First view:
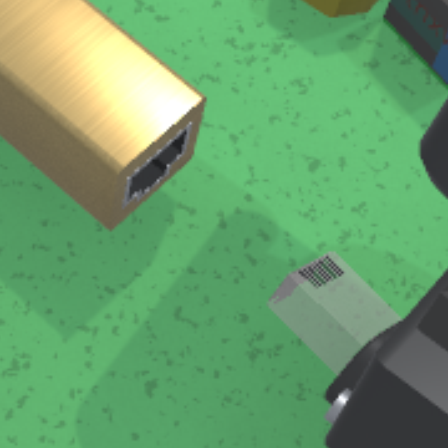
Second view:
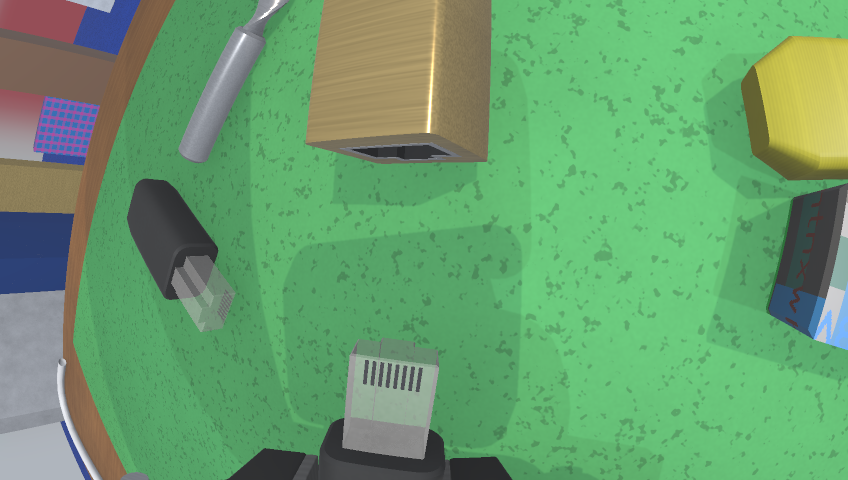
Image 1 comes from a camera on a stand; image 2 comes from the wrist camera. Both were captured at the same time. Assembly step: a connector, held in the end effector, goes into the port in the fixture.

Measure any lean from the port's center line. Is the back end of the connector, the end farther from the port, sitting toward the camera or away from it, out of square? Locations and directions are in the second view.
Away from it
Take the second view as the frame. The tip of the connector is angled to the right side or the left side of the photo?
It is angled to the right side.
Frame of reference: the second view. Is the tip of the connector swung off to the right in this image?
Yes.
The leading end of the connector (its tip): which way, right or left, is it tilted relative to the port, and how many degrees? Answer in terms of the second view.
Right, 4.2°
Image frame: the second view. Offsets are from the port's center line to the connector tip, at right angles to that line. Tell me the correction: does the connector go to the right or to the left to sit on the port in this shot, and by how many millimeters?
To the left, 1.0 millimeters
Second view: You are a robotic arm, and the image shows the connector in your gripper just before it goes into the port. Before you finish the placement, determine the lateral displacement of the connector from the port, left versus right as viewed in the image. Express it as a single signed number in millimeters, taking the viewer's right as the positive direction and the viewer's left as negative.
+1.0 mm
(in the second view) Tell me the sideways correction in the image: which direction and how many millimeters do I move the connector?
Left, 1.0 mm
